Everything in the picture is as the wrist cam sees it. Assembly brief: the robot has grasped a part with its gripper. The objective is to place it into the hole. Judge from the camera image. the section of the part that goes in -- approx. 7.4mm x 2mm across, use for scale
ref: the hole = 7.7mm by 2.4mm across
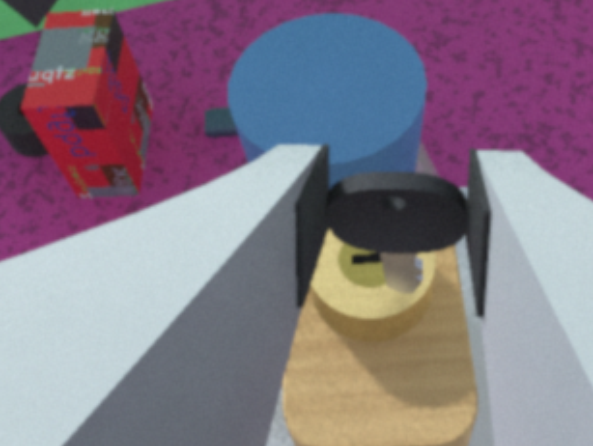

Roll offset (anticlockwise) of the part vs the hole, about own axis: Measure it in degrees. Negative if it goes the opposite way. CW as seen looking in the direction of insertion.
-7

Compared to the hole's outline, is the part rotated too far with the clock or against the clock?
with
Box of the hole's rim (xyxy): [351, 252, 389, 264]
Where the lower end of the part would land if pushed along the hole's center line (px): [406, 294]

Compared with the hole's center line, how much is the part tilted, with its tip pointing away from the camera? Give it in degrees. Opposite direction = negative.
3

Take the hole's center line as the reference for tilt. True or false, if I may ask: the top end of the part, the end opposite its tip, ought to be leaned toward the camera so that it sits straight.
False

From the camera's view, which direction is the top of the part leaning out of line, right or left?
Left
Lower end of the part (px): [407, 288]
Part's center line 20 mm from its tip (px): [400, 244]
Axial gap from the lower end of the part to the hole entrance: 3 mm

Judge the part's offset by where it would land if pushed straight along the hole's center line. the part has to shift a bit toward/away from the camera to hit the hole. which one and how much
away, 8 mm

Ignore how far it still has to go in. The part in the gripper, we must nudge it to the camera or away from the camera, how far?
Away from the camera, 8 mm.
